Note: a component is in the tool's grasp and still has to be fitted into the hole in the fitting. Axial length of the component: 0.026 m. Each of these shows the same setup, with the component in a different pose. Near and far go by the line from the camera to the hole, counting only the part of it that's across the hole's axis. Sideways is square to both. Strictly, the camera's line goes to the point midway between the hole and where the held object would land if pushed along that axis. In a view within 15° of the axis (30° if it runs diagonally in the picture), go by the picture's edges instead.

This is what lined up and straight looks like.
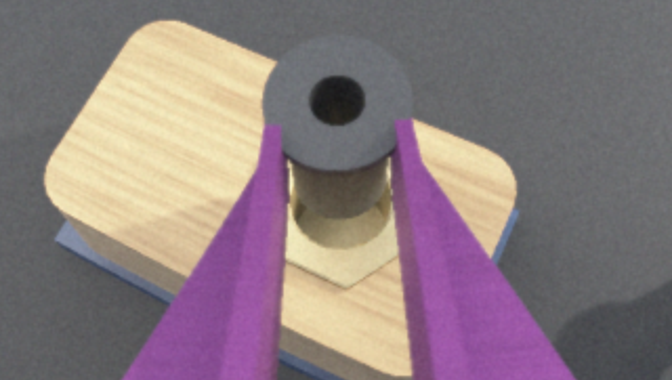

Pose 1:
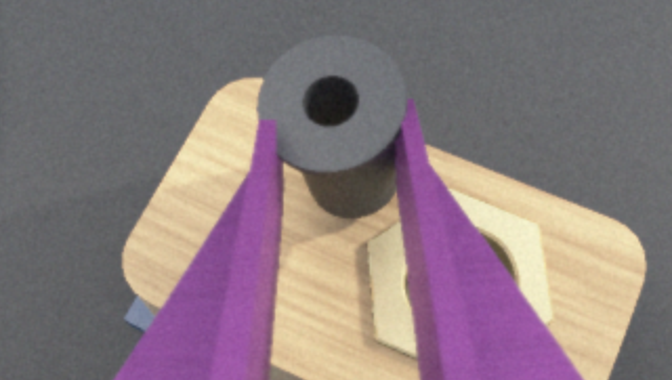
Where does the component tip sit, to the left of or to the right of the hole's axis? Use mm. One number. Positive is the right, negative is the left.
-19.1
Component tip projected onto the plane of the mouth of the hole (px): (353, 176)
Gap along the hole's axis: 1.0 mm

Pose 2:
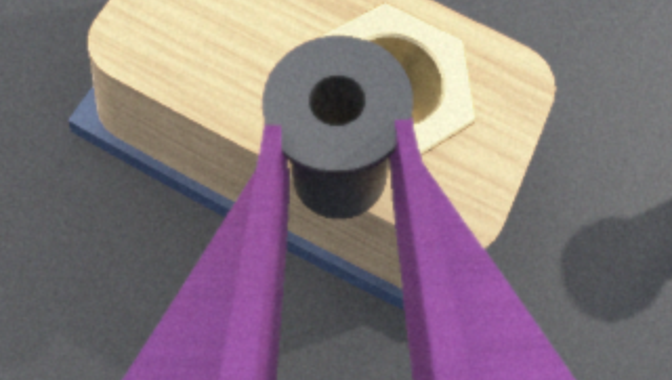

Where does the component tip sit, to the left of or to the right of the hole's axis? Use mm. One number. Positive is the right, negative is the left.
-1.7
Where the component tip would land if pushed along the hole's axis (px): (338, 178)
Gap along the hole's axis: 1.5 mm

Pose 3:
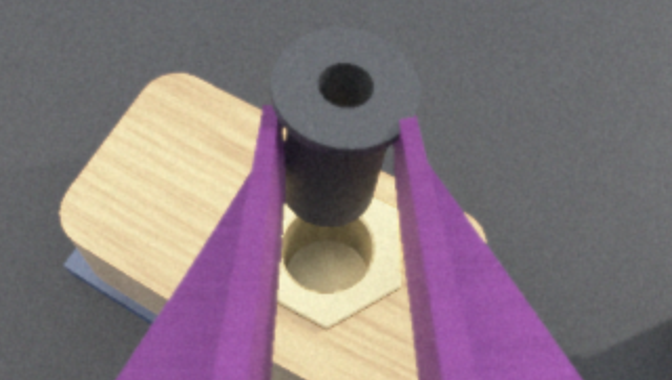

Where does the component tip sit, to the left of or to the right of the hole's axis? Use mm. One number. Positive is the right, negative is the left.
0.0

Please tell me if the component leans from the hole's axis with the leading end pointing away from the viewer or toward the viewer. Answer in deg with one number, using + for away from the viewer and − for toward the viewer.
-7
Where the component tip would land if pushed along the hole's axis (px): (327, 249)
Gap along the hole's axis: 30.4 mm

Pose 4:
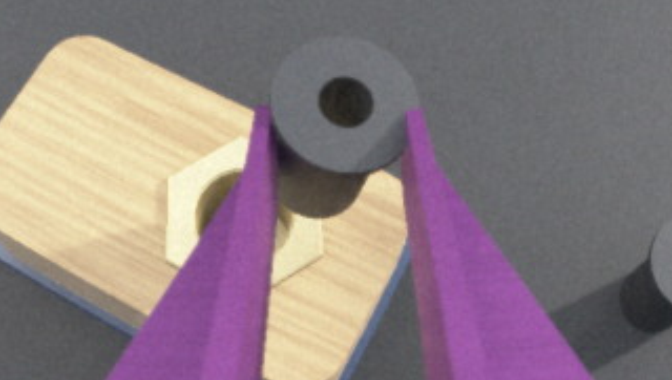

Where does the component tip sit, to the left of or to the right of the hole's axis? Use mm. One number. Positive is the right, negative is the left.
12.4

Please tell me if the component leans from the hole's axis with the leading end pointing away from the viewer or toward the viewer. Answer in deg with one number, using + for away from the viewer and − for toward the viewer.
1
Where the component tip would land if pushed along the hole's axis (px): (313, 211)
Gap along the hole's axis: 17.4 mm

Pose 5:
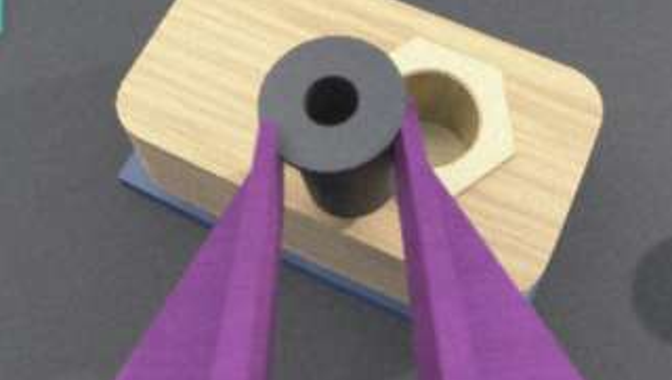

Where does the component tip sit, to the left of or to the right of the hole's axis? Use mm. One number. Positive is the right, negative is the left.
-11.4
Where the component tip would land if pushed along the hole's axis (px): (351, 176)
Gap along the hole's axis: 0.9 mm

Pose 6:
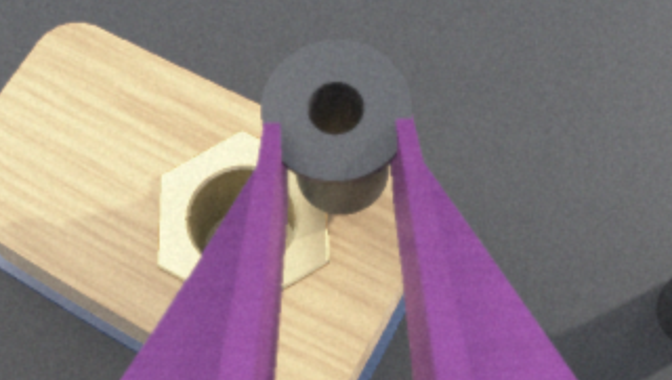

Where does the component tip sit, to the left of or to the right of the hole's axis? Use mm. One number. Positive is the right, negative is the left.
16.6

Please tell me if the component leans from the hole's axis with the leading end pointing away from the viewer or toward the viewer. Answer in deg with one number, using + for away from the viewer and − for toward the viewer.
4
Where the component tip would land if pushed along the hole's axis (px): (342, 178)
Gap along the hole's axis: 3.6 mm

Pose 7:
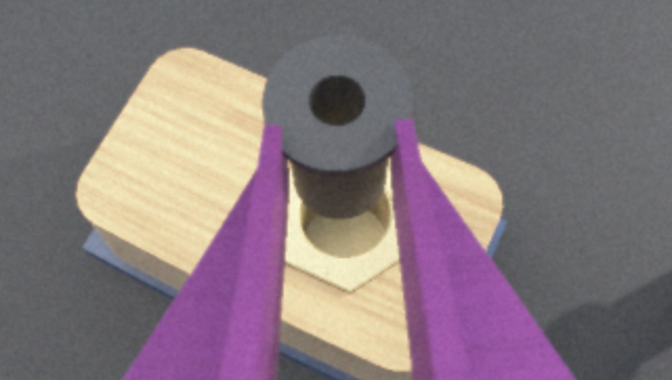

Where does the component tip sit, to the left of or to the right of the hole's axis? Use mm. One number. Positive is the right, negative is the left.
-0.7

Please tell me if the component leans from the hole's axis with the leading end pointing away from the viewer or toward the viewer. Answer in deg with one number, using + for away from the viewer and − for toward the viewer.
0
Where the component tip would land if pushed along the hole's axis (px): (341, 231)
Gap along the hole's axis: 28.6 mm
